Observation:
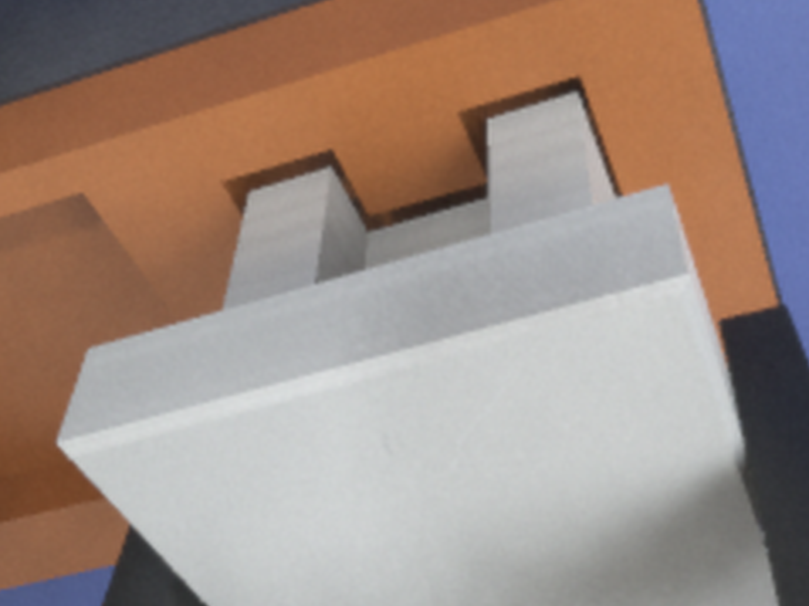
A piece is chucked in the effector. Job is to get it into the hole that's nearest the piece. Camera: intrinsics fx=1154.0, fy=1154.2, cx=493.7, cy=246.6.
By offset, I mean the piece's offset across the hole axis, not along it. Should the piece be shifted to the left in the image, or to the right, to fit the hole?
It should be shifted to the left.

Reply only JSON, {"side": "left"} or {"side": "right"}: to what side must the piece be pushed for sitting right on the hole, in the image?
{"side": "left"}
